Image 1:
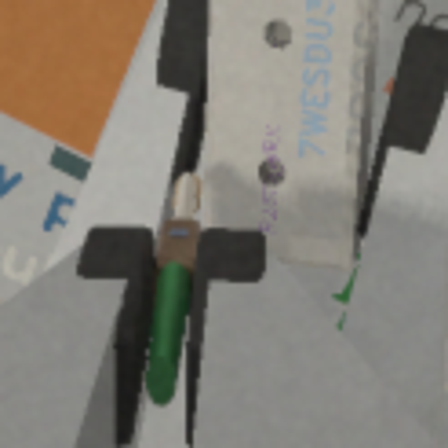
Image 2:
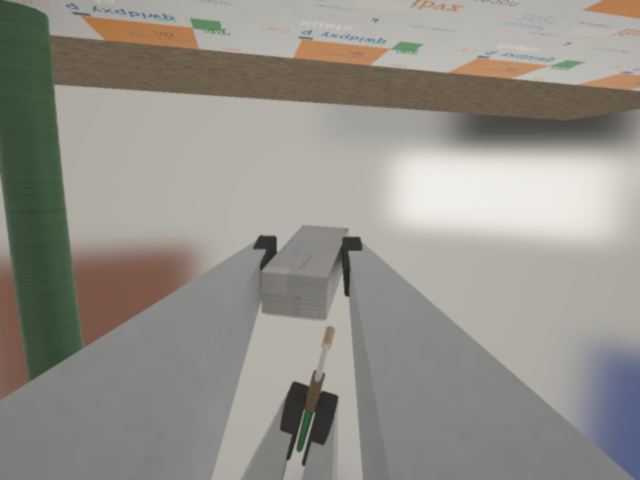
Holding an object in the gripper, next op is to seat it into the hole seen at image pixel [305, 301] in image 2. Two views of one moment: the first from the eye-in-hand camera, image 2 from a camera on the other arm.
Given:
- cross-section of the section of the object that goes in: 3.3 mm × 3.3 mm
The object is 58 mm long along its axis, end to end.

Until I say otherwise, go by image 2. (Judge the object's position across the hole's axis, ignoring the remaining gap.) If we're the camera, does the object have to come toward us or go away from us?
away from us
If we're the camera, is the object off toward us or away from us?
toward us
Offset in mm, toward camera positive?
1.2 mm
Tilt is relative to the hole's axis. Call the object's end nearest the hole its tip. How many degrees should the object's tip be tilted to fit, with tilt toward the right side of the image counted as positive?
-11°
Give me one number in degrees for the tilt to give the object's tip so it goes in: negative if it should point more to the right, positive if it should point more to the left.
+11°
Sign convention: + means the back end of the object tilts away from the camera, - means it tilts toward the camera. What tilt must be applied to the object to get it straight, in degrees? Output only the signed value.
-3
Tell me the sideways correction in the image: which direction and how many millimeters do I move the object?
Left, 9.2 mm
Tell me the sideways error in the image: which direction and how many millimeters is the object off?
Right, 9.2 mm
